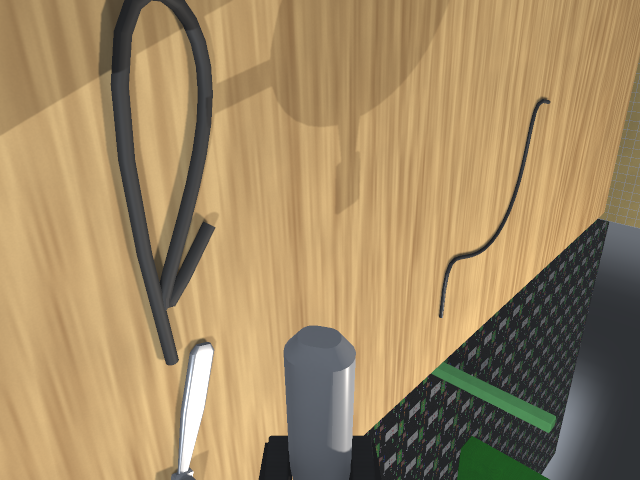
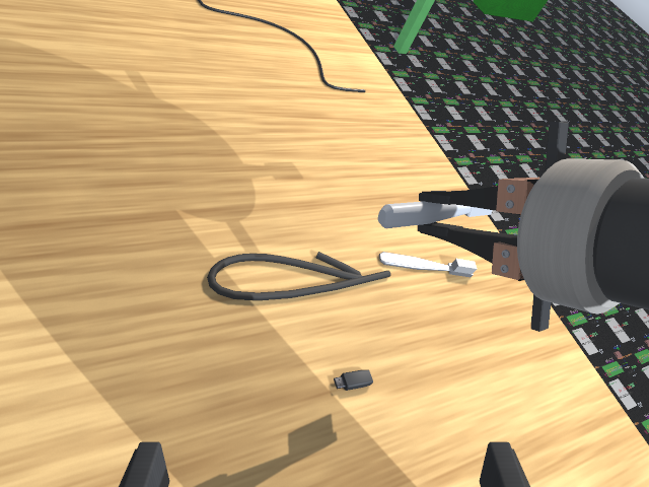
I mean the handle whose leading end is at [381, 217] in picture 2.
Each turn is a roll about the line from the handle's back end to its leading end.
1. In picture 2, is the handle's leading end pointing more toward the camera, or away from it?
Toward
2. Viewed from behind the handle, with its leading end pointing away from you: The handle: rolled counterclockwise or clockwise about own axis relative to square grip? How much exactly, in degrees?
14° counterclockwise
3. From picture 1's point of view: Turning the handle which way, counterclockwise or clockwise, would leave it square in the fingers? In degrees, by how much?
14° counterclockwise
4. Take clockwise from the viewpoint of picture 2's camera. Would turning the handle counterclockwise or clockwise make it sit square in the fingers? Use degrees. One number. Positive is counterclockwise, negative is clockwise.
14
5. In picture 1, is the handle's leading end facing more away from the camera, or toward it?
Toward
